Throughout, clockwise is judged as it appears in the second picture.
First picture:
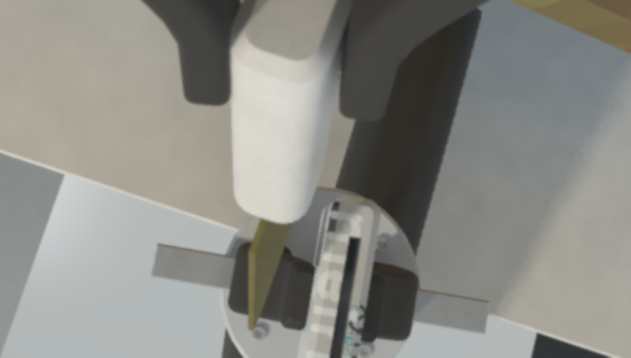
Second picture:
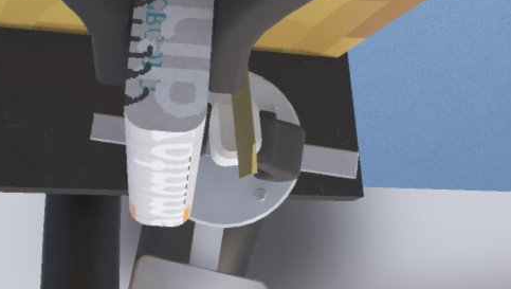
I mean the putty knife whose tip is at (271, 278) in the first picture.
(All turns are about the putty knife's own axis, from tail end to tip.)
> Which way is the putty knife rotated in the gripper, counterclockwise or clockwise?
counterclockwise
